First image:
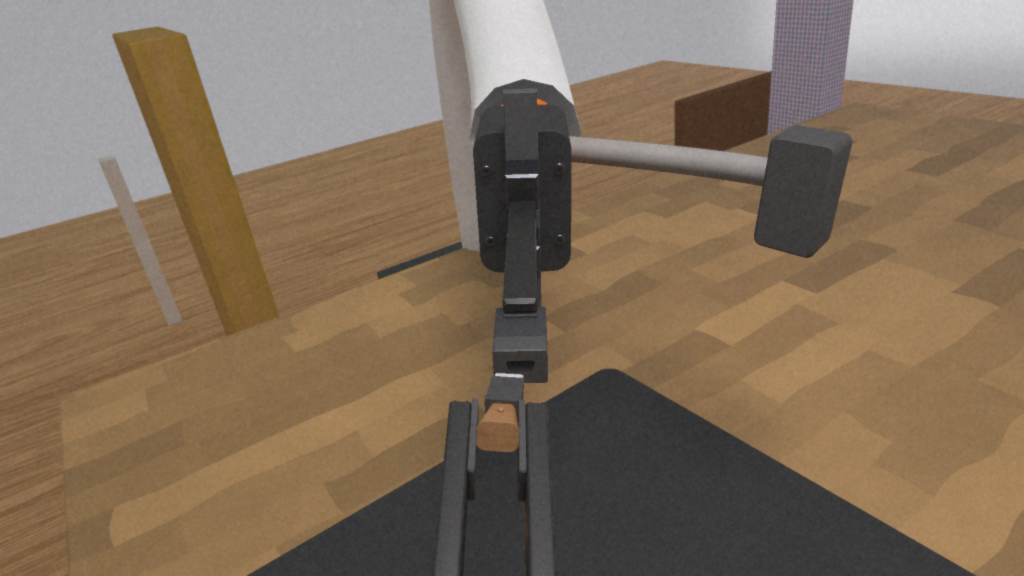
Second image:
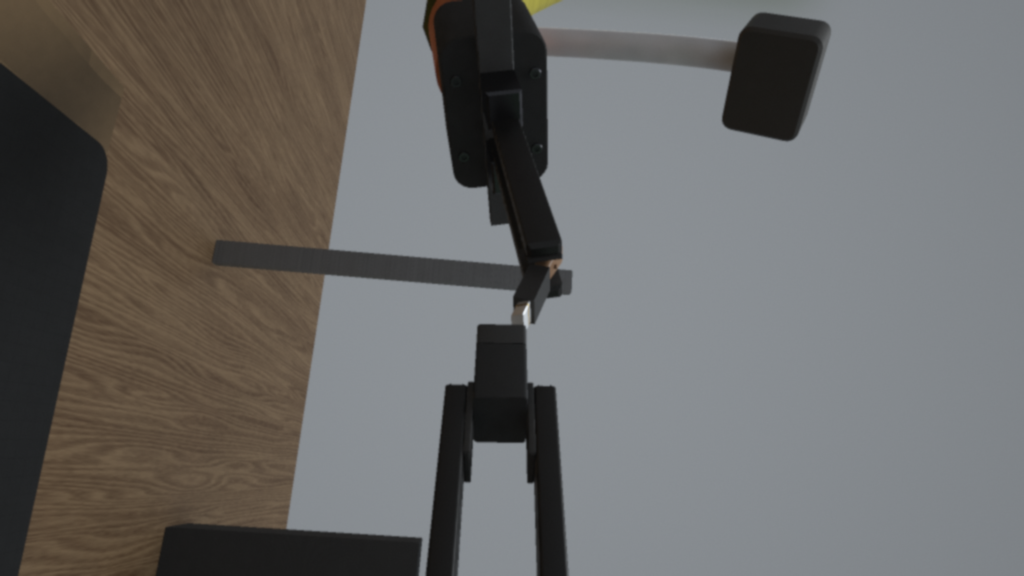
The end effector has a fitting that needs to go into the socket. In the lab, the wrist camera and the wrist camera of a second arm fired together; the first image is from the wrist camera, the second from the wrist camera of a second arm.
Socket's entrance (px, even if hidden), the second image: [501, 346]
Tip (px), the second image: [517, 323]
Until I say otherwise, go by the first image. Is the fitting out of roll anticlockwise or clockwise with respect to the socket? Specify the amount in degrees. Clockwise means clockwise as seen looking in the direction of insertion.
4 deg clockwise
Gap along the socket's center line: 11.6 mm
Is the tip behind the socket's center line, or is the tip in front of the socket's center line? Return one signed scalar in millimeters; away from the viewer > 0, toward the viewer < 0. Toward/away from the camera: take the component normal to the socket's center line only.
-4.1
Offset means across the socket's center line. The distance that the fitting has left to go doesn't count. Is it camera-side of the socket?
Yes.
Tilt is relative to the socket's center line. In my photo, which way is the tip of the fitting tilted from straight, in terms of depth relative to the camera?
Away from the camera
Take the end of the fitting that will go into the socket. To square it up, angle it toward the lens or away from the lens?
Toward the lens
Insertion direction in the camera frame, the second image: [0.00, 0.63, -0.78]
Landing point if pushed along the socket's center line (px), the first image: [510, 355]
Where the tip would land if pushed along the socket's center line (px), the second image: [517, 354]
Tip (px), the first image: [509, 380]
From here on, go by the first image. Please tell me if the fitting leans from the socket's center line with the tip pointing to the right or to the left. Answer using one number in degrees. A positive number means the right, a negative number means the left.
3
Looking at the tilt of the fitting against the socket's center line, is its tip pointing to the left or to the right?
Right
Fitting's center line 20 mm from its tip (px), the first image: [503, 408]
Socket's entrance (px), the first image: [520, 367]
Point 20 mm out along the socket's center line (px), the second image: [502, 295]
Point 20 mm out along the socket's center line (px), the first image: [519, 412]
